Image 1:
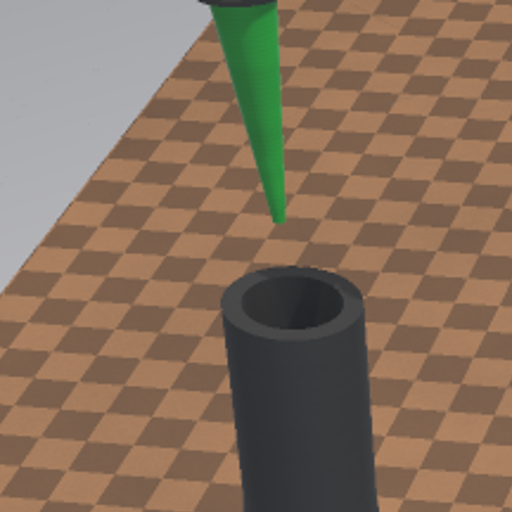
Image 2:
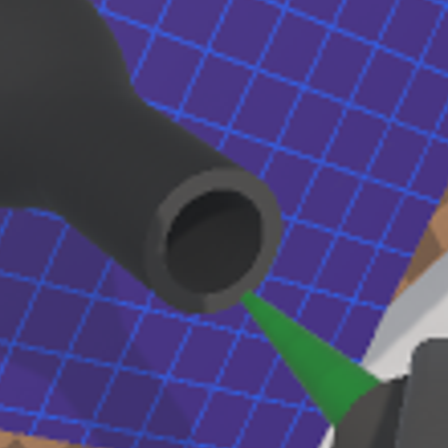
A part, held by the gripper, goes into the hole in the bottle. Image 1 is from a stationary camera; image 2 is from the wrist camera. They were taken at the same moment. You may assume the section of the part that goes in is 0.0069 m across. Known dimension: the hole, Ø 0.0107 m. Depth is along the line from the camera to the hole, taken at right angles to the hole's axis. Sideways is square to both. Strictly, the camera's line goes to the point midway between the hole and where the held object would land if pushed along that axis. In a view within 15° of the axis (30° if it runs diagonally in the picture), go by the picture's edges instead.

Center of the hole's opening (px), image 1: (292, 302)
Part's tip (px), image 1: (279, 220)
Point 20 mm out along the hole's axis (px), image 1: (276, 127)
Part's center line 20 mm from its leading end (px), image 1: (247, 30)
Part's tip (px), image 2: (247, 297)
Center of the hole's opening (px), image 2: (214, 242)
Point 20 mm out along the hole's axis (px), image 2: (321, 321)
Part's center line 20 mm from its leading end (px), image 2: (358, 406)
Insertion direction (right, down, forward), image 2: [-0.55, -0.38, 0.75]
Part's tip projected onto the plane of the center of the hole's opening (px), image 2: (205, 265)
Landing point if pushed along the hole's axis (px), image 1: (285, 290)
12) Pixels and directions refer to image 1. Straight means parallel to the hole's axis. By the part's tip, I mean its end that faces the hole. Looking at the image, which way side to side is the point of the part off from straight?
Right
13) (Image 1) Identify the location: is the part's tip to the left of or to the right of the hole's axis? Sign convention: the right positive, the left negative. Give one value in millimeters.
-1
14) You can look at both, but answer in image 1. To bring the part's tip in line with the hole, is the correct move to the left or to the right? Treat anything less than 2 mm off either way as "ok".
ok
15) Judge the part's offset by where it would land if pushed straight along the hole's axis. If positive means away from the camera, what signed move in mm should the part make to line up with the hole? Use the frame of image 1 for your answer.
-2 mm
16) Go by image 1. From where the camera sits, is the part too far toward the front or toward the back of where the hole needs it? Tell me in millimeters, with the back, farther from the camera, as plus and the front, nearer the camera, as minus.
+2 mm
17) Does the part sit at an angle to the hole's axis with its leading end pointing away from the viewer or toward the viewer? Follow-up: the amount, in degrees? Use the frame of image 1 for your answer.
Toward, 5°
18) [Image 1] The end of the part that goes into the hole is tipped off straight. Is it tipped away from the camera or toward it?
toward
